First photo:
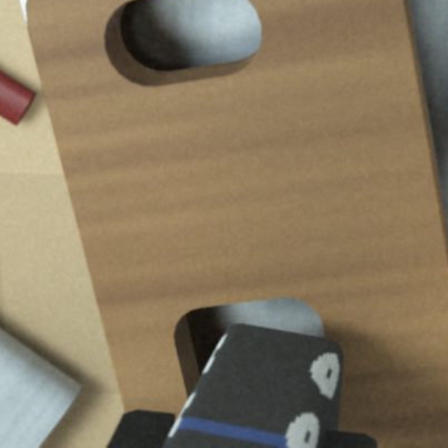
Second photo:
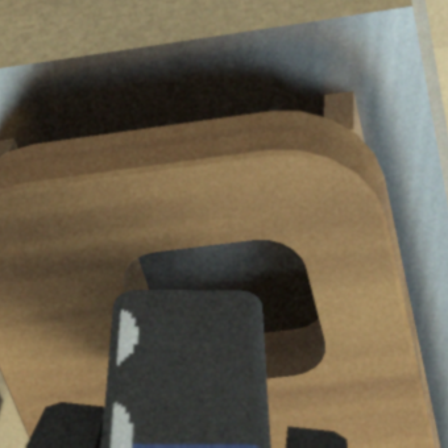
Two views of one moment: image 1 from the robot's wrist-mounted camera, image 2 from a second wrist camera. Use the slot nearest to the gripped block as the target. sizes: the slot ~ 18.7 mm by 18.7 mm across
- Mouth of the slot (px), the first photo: (255, 371)
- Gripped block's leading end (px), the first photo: (280, 384)
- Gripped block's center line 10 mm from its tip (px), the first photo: (259, 435)
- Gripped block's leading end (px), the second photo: (186, 346)
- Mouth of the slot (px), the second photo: (225, 315)
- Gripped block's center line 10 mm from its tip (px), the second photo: (185, 424)
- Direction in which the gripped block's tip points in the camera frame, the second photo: [-0.04, -0.46, 0.89]
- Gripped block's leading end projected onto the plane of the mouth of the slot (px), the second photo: (190, 319)
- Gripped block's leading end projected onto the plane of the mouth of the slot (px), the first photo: (284, 367)

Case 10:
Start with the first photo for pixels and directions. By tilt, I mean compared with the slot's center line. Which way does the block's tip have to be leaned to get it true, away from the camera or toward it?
Away

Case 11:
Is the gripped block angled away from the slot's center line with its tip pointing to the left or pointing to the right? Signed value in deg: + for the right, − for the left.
5

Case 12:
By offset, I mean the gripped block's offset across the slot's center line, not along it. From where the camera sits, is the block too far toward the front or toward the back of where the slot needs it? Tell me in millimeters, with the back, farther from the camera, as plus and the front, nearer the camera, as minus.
-1.5 mm

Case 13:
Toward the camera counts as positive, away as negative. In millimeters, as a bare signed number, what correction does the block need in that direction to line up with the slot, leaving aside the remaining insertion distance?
-1.5

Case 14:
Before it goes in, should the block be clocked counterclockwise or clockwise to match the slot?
counterclockwise

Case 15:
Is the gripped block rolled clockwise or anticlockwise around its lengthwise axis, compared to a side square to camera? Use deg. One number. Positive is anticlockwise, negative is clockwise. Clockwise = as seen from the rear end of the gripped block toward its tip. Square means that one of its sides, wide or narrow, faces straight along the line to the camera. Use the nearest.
16

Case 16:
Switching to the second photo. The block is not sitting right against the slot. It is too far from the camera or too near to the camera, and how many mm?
Too far from the camera, by 1.2 mm.

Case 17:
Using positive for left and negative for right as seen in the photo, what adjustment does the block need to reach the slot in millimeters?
-3.5 mm

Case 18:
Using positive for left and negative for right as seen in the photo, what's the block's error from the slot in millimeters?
+3.5 mm
